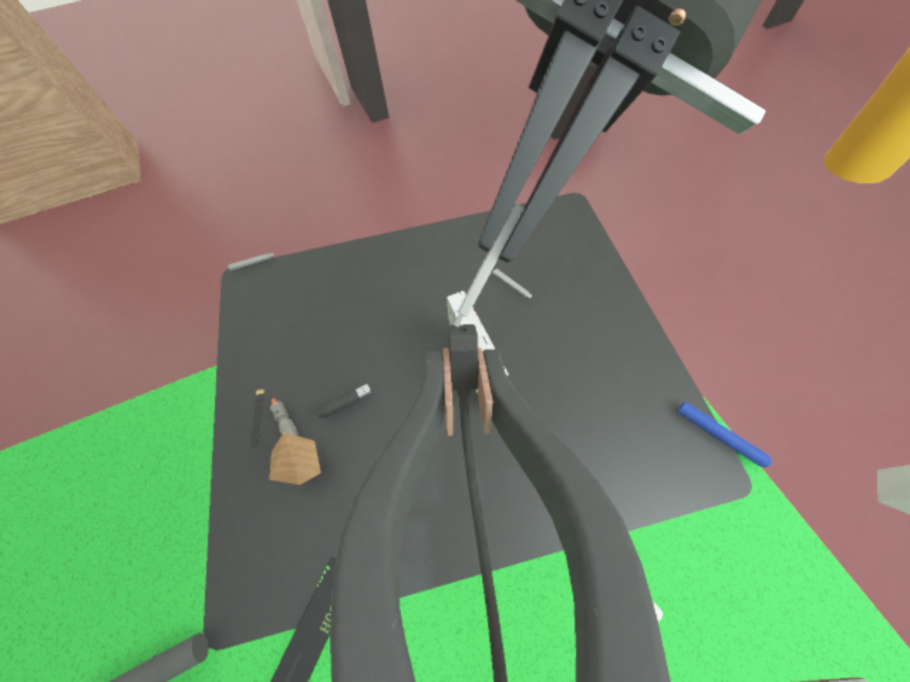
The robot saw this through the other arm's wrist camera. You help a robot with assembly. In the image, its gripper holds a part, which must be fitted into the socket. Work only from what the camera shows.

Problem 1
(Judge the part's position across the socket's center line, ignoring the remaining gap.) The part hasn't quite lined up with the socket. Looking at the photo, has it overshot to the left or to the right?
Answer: It has overshot to the left.
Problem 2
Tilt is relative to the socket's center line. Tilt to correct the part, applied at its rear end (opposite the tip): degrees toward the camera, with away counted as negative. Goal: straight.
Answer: 21°
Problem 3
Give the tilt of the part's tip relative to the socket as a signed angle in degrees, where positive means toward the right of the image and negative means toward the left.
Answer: -29°
